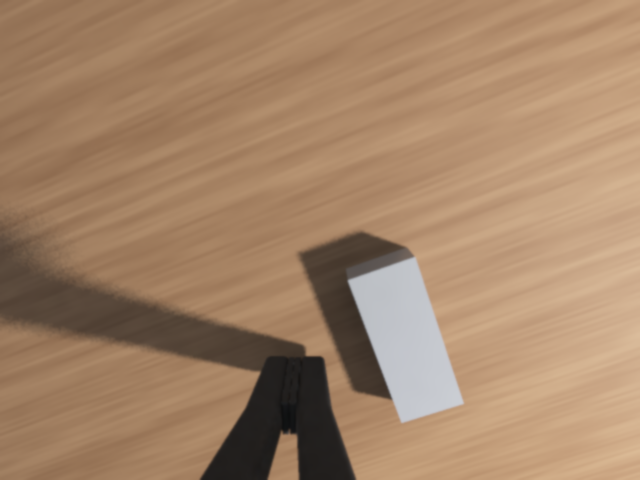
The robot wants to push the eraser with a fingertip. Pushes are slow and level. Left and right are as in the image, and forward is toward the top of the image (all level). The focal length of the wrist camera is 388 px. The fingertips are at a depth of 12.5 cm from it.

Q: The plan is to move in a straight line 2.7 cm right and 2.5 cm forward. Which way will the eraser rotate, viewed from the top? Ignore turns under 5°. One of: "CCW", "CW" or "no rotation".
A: CW
